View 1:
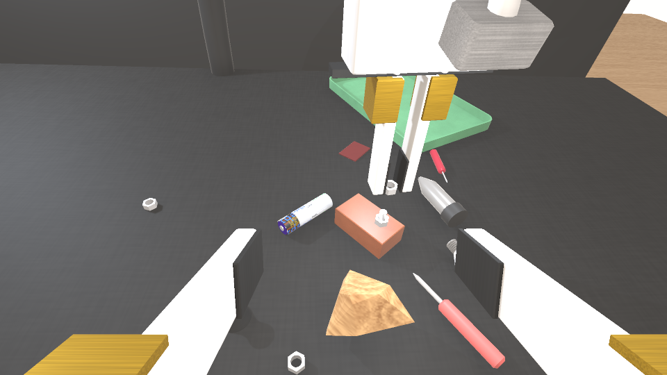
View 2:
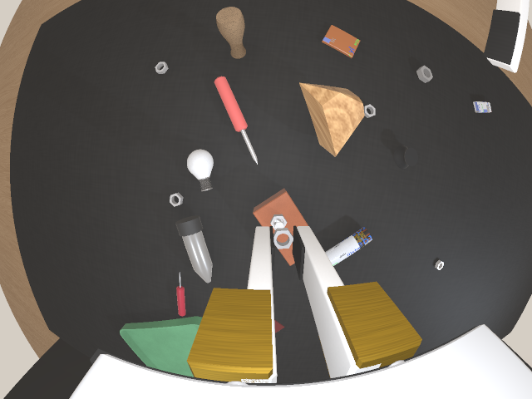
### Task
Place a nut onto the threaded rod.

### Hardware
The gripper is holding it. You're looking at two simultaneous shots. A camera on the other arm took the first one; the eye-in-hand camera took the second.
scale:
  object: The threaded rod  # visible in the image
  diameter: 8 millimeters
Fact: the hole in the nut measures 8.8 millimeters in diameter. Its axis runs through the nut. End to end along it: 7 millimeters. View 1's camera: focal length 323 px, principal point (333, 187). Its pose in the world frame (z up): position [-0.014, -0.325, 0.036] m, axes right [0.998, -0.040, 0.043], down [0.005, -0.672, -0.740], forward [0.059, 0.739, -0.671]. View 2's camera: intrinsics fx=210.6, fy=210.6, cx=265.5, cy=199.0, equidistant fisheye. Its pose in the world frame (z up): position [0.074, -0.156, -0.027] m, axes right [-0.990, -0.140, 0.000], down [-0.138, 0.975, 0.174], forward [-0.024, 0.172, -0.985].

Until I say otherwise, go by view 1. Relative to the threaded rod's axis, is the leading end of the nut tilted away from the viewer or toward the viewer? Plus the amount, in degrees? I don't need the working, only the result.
Away, 1.5 deg
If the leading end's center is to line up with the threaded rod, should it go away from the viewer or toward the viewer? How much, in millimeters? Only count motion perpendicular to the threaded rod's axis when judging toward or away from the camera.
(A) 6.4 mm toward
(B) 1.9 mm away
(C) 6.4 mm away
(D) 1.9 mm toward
B
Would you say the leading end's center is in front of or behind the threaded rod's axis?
In front
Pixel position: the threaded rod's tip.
(383, 211)
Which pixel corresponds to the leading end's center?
(389, 190)
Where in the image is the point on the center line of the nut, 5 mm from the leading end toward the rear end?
(389, 186)
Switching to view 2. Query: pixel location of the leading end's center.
(282, 236)
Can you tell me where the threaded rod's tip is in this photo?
(279, 226)
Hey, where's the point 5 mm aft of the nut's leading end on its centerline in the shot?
(282, 238)
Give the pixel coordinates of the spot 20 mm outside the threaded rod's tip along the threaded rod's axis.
(281, 234)
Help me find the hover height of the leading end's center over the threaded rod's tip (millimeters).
31.2 mm
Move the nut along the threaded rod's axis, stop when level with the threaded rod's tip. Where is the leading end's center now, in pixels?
(279, 223)
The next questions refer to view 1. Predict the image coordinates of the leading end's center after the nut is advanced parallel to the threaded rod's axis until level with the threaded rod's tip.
(384, 213)
